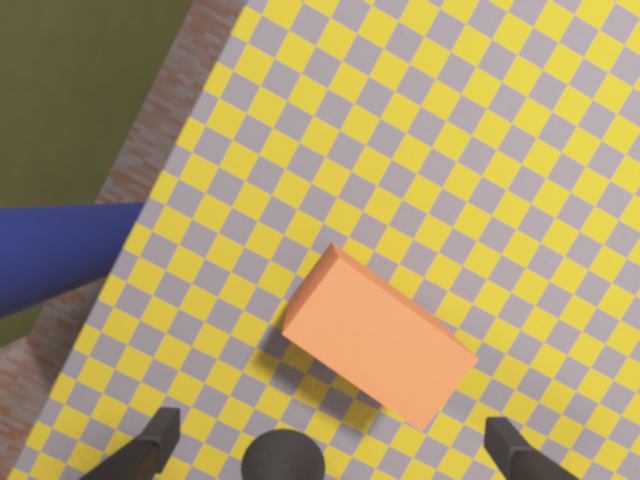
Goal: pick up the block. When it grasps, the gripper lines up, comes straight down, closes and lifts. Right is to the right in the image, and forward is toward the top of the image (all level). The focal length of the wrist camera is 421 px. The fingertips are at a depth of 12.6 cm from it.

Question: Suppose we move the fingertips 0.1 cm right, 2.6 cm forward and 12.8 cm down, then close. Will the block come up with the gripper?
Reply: No.

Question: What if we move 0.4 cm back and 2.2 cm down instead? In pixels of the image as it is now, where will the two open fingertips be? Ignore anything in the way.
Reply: (200, 400) and (457, 408)

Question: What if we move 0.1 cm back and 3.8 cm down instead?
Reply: (210, 373) and (444, 380)
